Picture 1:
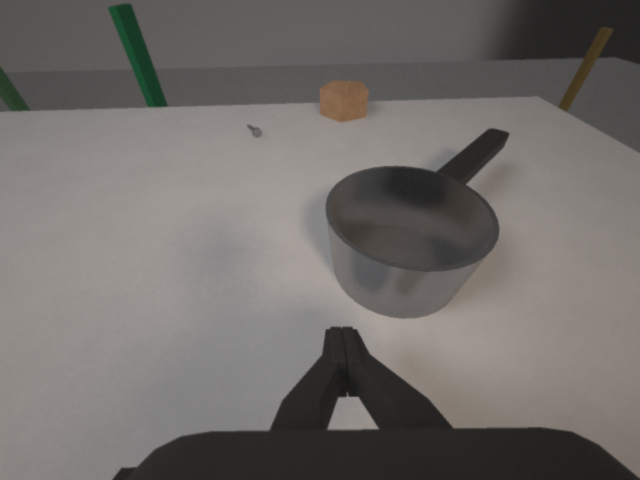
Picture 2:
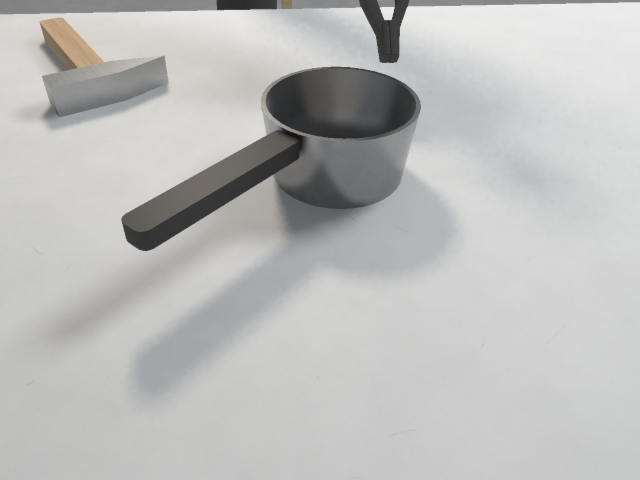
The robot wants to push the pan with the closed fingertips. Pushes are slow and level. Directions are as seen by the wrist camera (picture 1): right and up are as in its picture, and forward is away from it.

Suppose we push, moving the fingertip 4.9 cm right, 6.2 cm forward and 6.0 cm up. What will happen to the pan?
It slides along with almost no turn.
